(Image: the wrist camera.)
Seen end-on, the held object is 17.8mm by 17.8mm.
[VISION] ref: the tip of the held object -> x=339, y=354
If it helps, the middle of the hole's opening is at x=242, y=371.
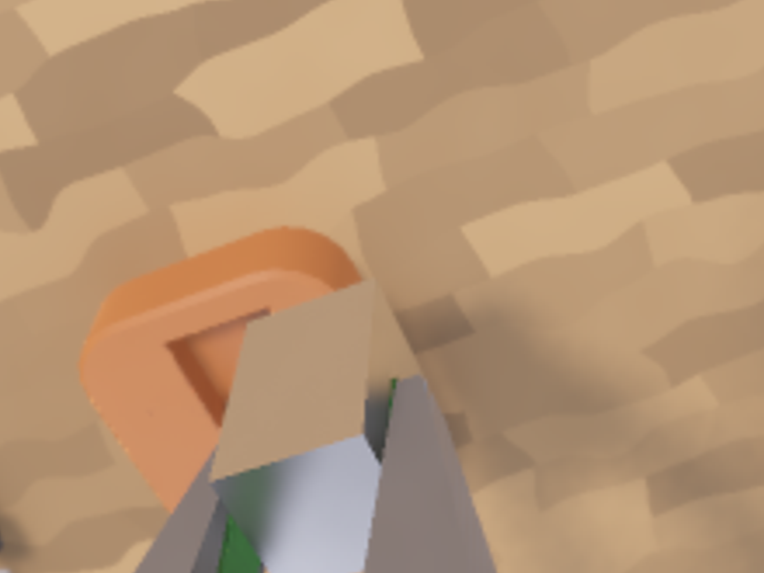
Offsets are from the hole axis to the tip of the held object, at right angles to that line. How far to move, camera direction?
23.3 mm away from the camera.
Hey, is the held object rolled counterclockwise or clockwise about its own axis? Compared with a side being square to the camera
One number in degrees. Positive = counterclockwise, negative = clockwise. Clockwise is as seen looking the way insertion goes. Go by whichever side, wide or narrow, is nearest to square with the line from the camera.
30.0
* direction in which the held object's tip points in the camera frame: [0.04, -0.50, 0.87]
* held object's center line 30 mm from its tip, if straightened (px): x=321, y=514
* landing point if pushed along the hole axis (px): x=350, y=262
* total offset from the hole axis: 26.8 mm
